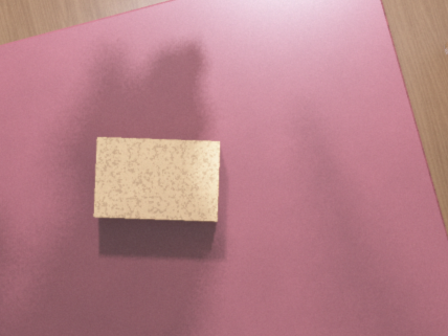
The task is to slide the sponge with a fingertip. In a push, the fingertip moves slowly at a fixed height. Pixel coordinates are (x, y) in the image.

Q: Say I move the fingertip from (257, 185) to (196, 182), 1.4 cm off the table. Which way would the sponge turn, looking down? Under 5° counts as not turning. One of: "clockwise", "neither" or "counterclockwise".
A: neither
